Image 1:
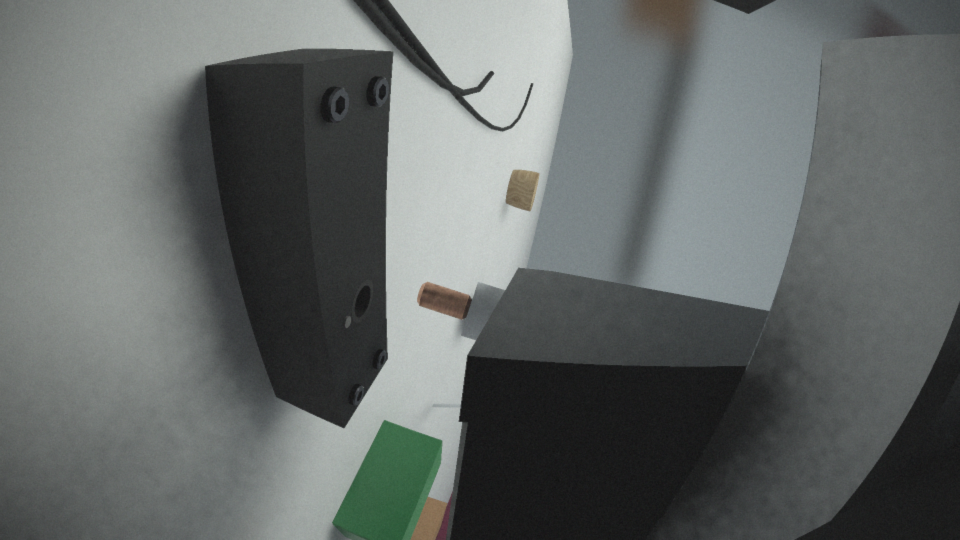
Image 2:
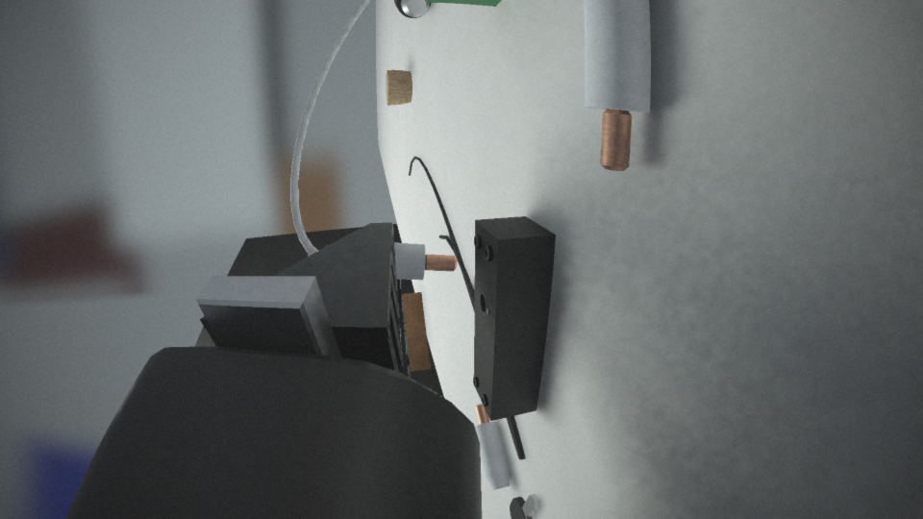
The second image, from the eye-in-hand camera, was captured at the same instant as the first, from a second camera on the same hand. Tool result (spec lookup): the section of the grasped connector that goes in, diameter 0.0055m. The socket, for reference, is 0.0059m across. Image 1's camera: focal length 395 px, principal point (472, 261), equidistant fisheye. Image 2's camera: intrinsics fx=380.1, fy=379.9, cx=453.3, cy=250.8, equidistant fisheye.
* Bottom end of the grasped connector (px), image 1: (419, 292)
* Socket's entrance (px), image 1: (362, 301)
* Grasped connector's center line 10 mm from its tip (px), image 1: (464, 307)
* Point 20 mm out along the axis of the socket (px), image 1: (472, 335)
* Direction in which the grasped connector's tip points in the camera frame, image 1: [-0.95, -0.30, 0.03]
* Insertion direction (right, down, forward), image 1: [-0.95, -0.25, 0.17]
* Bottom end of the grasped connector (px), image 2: (455, 263)
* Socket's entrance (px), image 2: (483, 303)
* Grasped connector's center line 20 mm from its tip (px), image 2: (396, 260)
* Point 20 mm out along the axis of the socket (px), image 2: (419, 311)
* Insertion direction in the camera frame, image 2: [0.97, -0.09, 0.21]
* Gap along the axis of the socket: 4.7 mm
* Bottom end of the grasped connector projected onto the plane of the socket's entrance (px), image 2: (469, 262)
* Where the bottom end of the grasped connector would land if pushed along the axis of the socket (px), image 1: (399, 286)
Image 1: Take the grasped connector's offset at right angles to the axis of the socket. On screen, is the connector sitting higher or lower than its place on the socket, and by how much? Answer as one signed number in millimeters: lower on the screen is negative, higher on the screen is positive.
+4.8 mm
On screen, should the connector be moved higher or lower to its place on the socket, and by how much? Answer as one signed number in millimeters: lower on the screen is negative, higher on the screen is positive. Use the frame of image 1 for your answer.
-4.8 mm
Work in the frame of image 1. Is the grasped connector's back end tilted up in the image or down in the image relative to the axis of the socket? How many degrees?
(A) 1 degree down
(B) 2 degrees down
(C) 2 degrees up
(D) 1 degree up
B
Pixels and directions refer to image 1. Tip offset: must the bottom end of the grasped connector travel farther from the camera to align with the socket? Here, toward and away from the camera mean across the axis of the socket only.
No
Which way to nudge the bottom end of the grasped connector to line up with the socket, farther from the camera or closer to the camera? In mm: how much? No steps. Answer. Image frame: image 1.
Closer, 16.9 mm
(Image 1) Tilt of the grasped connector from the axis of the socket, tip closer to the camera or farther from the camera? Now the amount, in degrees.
Closer, 8 degrees
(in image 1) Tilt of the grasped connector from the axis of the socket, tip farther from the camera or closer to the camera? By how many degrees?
Closer, 8 degrees
